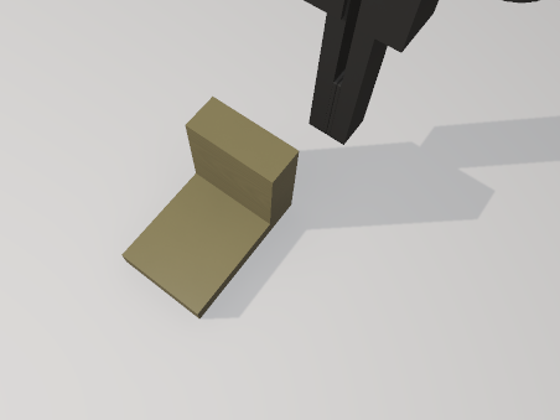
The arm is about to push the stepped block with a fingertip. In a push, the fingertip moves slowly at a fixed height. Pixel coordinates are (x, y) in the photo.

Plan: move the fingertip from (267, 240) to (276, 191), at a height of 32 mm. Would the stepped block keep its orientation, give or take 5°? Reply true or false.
false

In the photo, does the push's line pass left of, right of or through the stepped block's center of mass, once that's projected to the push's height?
Right of it

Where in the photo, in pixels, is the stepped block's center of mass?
(226, 195)

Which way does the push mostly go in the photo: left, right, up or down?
up
